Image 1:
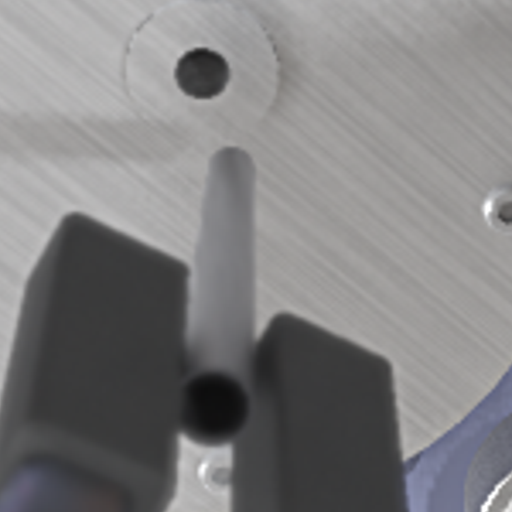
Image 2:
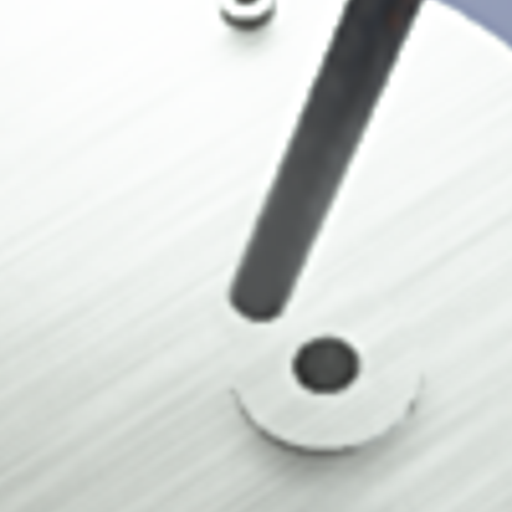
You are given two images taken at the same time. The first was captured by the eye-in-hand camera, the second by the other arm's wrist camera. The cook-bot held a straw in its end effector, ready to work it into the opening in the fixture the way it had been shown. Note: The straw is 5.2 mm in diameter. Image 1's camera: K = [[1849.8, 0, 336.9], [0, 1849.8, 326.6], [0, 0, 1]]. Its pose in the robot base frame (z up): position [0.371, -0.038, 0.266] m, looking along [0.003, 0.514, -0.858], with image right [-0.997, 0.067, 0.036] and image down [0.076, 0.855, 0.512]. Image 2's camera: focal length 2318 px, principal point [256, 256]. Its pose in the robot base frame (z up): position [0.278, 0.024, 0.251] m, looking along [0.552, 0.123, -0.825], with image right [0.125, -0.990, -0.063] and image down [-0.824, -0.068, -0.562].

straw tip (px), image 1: [231, 170]
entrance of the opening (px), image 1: [202, 73]
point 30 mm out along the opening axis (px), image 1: [194, 195]
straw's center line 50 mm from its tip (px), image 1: [222, 280]
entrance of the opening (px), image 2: [326, 365]
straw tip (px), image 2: [258, 295]
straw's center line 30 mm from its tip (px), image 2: [344, 94]
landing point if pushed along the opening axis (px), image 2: [268, 389]
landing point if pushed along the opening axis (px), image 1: [233, 111]

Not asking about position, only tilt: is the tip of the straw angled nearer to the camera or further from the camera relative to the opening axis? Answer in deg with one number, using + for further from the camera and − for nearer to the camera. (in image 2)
5

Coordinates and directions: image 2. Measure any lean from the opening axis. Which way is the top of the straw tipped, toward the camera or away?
toward

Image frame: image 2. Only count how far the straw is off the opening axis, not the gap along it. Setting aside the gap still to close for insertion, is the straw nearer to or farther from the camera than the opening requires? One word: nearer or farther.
nearer

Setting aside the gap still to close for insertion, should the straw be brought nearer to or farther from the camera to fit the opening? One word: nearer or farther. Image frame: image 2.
farther

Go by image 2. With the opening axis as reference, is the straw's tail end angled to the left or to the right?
right

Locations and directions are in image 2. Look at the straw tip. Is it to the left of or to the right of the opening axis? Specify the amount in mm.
left, 5.3 mm

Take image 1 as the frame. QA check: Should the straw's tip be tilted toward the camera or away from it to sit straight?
The tip should be tilted 16° toward the camera.

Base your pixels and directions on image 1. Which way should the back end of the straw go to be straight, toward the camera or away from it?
Away from the camera, by 16°.
